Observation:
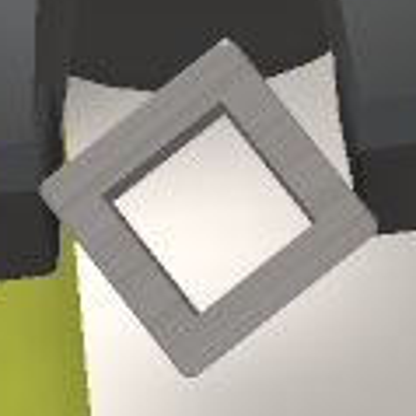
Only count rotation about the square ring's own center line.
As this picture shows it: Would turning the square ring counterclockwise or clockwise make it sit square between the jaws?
clockwise
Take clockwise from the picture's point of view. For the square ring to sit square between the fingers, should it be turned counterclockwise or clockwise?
clockwise
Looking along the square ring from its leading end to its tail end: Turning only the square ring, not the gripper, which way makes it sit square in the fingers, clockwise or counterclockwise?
clockwise
